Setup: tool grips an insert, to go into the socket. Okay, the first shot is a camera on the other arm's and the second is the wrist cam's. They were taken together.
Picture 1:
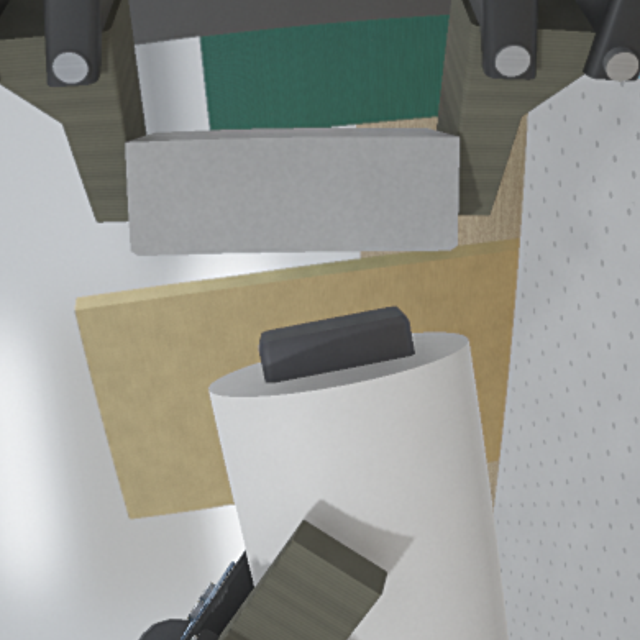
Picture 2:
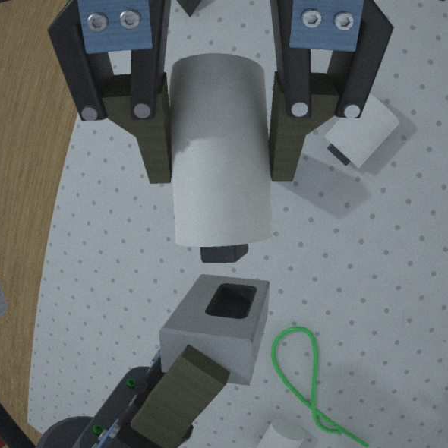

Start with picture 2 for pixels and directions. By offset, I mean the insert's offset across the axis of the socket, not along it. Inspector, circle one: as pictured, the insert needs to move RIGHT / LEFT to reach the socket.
Right
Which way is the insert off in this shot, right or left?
It's off to the left.
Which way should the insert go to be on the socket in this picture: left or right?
right
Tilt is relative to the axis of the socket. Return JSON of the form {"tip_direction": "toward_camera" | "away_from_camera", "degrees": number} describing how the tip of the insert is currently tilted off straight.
{"tip_direction": "toward_camera", "degrees": 11}
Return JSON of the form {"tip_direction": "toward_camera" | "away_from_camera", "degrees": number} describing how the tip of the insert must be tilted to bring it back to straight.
{"tip_direction": "away_from_camera", "degrees": 11}
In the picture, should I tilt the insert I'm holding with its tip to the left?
Yes
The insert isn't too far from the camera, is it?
Yes, it is.
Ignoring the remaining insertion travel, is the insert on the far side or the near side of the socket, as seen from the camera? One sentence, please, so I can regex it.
It is on the far side.
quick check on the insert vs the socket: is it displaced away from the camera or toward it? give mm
away from the camera, 3.7 mm
